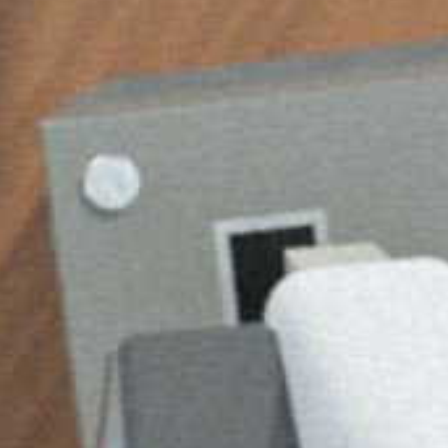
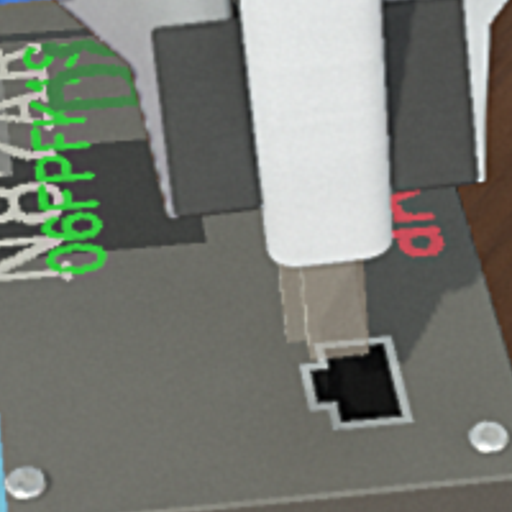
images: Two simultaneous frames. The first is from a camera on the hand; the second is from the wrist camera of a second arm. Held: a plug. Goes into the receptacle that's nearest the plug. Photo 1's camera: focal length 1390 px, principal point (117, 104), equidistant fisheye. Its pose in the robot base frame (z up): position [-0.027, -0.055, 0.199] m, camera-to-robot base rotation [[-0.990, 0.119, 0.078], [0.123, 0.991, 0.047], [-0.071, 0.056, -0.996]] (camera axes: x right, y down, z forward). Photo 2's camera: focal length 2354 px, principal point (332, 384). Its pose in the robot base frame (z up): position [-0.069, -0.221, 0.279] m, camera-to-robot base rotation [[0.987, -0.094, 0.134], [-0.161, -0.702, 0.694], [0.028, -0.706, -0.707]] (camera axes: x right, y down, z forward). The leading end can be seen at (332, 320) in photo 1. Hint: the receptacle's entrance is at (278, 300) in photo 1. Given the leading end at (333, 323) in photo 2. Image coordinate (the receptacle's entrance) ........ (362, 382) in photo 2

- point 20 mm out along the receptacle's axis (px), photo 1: (291, 357)
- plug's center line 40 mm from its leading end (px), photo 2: (311, 30)
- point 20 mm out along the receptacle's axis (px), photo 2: (369, 253)
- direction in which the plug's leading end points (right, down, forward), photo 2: [0.06, 0.72, 0.69]
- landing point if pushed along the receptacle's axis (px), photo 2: (331, 384)
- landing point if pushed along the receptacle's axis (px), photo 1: (322, 296)
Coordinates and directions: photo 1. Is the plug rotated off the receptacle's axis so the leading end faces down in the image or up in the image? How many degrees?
up, 1°
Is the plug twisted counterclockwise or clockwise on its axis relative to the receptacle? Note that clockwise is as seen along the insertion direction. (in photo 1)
clockwise
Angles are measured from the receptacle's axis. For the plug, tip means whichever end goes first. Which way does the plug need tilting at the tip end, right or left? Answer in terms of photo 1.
Right
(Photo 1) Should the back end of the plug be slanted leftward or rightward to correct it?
It should be slanted leftward.
